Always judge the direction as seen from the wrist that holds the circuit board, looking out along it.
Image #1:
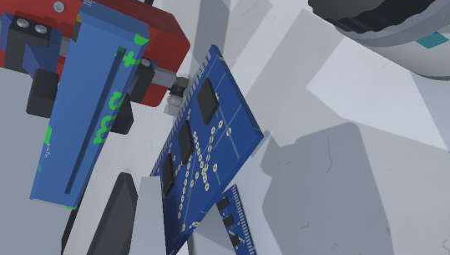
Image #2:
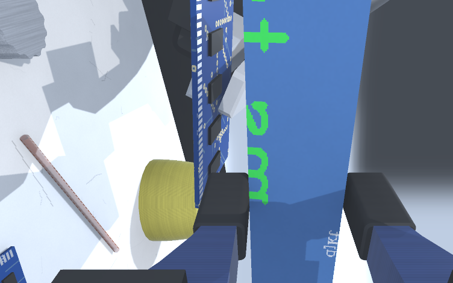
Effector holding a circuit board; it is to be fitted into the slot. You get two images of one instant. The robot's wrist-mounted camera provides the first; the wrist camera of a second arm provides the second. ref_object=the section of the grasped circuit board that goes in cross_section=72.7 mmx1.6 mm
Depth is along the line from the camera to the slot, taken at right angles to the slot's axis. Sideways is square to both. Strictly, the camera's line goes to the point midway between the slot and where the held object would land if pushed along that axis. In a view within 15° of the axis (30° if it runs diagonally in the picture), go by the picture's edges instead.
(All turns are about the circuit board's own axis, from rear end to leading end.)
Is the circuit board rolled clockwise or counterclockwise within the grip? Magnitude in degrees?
21° clockwise
